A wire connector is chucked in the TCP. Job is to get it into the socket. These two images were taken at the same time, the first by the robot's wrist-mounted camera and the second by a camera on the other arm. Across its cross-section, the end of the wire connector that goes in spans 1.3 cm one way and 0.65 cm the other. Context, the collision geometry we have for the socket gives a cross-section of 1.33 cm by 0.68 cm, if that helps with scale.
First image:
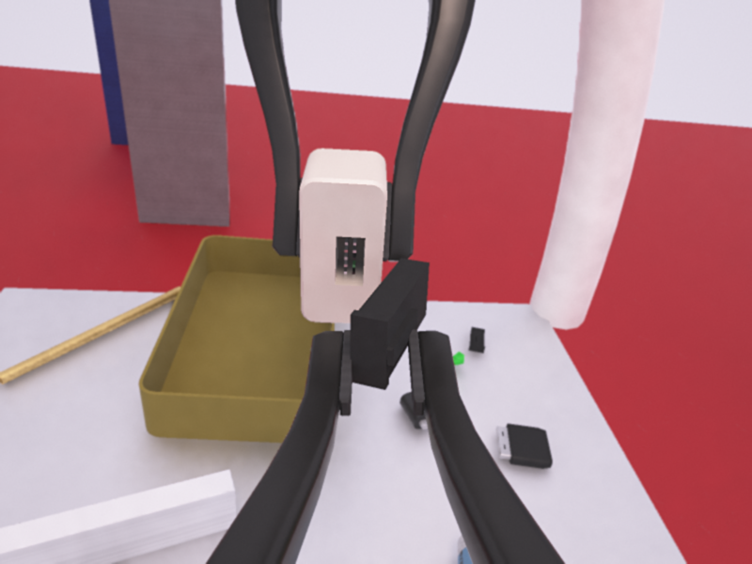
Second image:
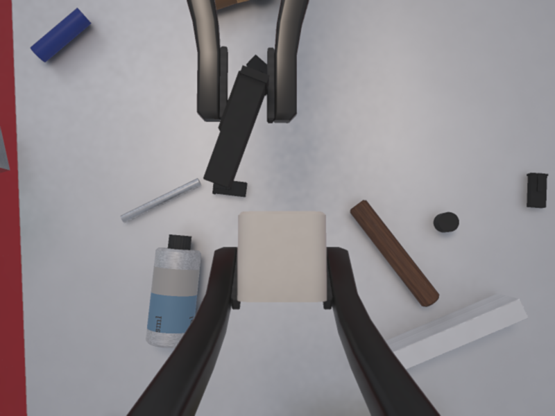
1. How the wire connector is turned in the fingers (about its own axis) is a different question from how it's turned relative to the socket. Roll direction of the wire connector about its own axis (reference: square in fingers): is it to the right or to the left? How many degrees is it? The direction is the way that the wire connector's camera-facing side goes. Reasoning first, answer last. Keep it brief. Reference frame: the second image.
Across its tip, its midline runs from [206, 179] to [229, 188]
Square in the fingers, that would run from [205, 179] to [229, 188]
So it's rolled about 1° to the left
Answer: left, 1°
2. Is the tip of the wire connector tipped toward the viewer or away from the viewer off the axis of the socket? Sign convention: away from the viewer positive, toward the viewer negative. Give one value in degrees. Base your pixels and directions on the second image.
+8
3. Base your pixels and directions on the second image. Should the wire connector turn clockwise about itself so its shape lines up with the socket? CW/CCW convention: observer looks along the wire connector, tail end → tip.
yes
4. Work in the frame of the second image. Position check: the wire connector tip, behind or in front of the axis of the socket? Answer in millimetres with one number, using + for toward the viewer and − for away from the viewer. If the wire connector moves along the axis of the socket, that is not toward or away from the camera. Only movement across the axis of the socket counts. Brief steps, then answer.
The second image: tip at [217, 184], socket at [273, 216]
The first image: tip at [414, 286], socket at [349, 261]
Let g be the gap along the axis, d the offset away from the second image's camera, and s the offset to the right in the second image
s ≈ -14.7 mm
In the second image it looks 8.6 mm out along the axis: 1.0 g - 0.06 d = 8.6
In the first image it looks 4.4 mm out along the axis: 0.51 g + 0.86 d + 0.09 s = 4.4
Solving: g = 8.7 mm, d = 1.5 mm
Answer: -1.5
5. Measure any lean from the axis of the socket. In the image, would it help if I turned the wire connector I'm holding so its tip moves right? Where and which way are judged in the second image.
Yes
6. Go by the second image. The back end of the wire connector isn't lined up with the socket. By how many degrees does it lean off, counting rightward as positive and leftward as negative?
+20°
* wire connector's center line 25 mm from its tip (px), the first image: [376, 340]
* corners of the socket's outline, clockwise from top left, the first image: [336, 236], [365, 237], [362, 286], [334, 284]
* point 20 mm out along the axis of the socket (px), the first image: [346, 311]
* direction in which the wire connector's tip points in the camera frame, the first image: [0.34, -0.40, 0.85]
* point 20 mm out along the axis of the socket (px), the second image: [273, 141]
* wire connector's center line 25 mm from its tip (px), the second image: [250, 94]
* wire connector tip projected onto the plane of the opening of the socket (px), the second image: [217, 216]
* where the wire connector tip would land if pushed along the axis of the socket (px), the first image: [412, 266]
